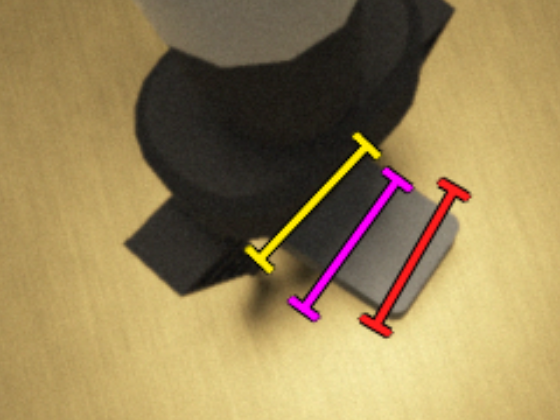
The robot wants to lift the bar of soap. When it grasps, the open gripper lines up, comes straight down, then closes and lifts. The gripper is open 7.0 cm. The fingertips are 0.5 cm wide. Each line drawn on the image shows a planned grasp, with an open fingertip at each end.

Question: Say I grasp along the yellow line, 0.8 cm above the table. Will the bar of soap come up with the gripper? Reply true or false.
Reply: true
